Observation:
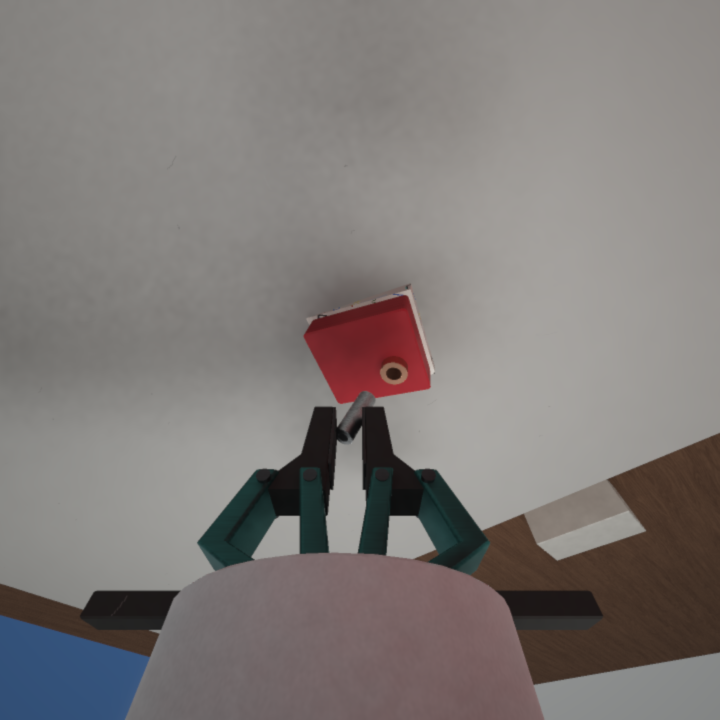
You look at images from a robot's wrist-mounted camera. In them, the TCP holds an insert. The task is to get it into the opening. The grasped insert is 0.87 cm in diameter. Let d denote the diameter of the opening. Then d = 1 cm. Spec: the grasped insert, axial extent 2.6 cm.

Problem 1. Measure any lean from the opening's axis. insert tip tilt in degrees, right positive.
14.5

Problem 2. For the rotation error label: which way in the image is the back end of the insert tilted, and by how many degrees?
Left, 14.5°

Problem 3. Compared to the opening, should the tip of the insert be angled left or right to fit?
Left.

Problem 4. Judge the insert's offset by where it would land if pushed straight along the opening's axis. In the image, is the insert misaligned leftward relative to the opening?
Yes

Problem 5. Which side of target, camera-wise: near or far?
Near.

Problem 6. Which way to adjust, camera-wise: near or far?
Far.

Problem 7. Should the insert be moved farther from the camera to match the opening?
Yes
